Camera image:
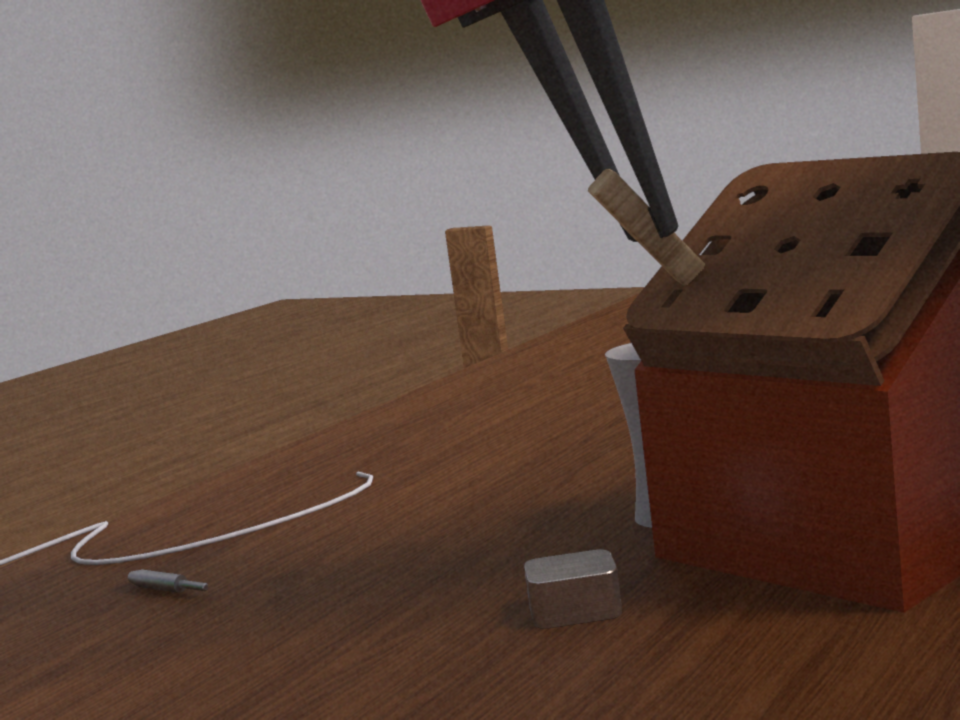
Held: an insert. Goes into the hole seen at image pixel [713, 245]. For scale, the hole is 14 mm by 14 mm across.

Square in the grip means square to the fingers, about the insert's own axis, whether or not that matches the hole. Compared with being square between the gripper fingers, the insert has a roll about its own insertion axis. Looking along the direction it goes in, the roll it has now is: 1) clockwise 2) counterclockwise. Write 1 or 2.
1
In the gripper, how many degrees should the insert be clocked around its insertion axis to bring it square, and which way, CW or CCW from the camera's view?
25° CCW
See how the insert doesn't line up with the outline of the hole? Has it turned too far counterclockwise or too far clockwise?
clockwise
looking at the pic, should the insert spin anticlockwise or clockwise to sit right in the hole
anticlockwise
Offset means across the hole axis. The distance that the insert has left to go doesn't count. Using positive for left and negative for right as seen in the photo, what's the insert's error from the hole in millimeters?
+15 mm
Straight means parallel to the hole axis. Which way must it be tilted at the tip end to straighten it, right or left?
left
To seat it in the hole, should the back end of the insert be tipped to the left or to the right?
right
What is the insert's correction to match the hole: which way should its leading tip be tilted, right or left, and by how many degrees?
Left, 15 degrees
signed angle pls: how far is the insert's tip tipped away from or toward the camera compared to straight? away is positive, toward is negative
-2°
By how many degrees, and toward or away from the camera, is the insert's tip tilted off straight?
2 degrees, toward the camera.
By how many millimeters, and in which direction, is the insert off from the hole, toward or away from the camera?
17 mm toward the camera
